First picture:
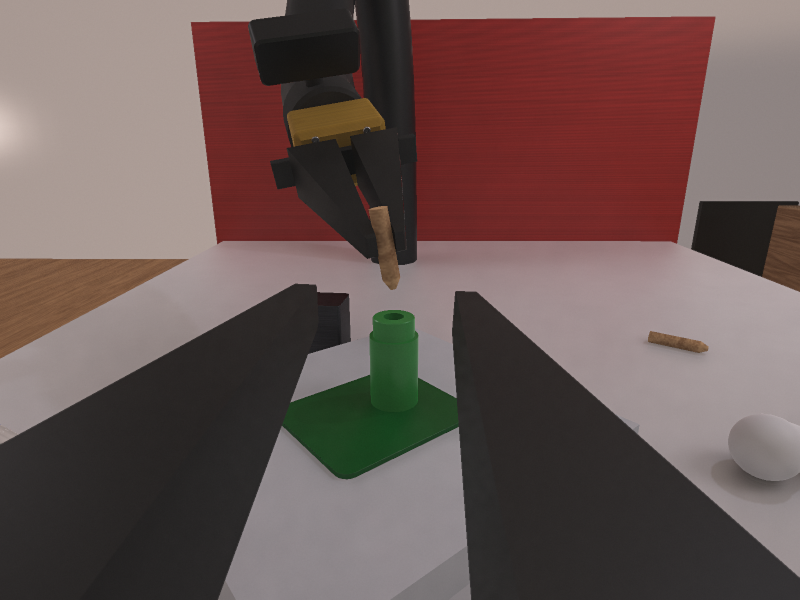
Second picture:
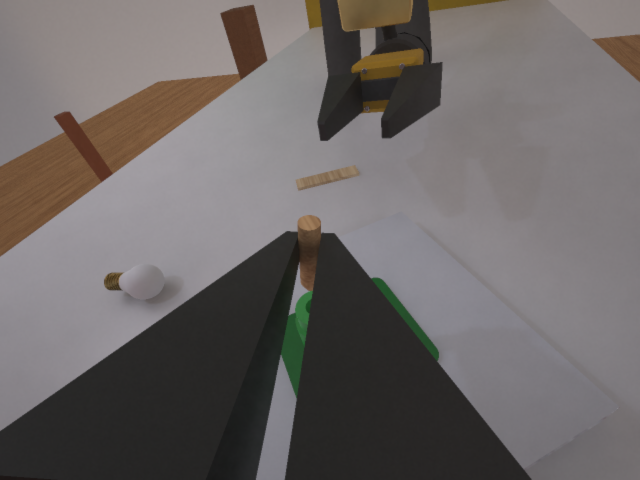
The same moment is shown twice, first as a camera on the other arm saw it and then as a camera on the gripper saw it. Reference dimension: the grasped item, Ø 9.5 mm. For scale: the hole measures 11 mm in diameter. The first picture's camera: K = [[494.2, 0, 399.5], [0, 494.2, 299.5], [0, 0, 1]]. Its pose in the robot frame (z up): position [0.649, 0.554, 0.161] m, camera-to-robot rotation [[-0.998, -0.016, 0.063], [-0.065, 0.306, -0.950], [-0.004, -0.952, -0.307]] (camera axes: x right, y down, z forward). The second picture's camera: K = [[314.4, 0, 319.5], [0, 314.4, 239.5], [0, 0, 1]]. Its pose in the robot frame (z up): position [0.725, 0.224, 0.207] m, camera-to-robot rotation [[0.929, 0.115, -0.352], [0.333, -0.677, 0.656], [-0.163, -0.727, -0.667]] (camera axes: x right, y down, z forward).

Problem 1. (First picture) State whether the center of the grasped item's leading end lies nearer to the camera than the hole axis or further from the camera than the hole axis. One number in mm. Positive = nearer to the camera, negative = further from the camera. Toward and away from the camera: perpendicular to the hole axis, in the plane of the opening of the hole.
0
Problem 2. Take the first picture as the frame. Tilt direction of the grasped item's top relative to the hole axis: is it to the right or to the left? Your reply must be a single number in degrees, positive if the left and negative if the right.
10
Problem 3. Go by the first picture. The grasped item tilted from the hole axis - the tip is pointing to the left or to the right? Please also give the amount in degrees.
10° right
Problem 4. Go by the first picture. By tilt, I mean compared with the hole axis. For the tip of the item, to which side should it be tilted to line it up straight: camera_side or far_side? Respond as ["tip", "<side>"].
["tip", "camera_side"]
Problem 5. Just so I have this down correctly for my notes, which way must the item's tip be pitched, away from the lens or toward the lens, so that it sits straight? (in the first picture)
Toward
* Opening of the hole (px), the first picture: (393, 316)
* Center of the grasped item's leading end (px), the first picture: (393, 288)
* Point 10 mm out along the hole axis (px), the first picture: (393, 298)
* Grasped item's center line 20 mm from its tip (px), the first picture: (386, 251)
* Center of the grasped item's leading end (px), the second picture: (310, 288)
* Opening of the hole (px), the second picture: (315, 306)
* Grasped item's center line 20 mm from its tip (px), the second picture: (309, 260)
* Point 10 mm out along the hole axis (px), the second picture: (312, 294)
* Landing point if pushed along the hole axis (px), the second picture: (315, 306)
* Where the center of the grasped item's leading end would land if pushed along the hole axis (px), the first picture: (393, 316)
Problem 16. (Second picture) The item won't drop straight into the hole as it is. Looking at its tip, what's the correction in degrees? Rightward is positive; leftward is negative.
+9°
